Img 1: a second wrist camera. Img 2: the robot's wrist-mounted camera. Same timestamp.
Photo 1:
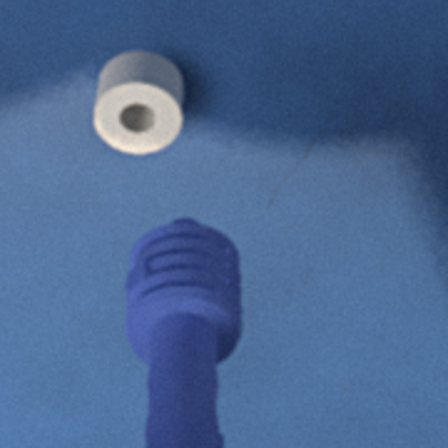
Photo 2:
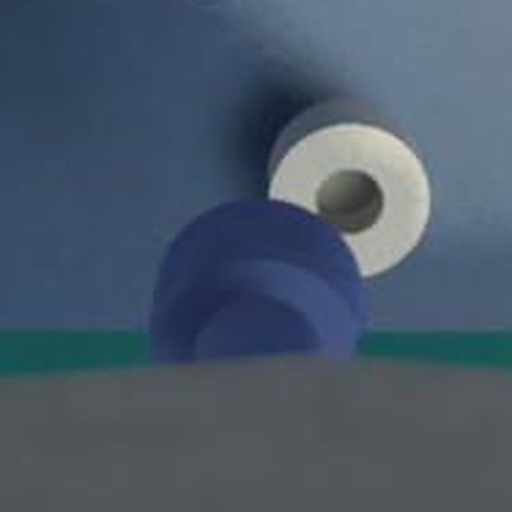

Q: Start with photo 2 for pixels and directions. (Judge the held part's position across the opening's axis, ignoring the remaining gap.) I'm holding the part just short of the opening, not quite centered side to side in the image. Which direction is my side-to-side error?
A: Leftward.
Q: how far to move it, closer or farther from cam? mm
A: farther, 3.2 mm
